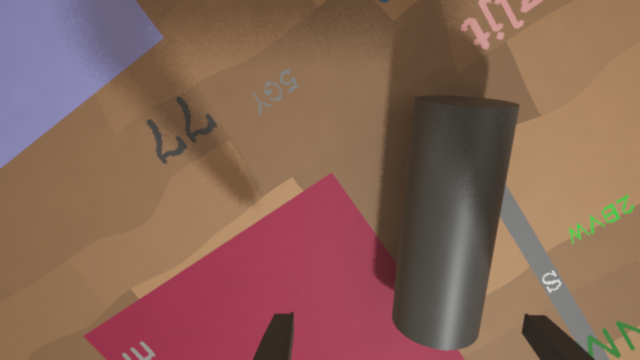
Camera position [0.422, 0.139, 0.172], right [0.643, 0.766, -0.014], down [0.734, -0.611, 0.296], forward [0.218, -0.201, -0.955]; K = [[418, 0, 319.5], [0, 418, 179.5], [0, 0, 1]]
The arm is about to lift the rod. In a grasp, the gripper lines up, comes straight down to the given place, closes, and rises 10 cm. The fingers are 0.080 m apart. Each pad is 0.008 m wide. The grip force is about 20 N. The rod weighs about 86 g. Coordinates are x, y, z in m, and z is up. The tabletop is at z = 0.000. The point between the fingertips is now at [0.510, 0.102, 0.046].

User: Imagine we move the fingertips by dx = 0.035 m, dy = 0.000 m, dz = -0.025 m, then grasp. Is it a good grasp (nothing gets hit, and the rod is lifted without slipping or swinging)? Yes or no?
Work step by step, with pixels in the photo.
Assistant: Open fingertips: [352, 339] and [540, 341]
Their height above the table: 0.021 m
Way in: clear.
Between the pads: nothing. They close 0.003 m to the side of it.
Answer: No

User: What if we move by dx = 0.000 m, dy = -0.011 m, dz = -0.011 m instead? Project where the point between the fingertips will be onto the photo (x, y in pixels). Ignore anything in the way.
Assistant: [378, 320]
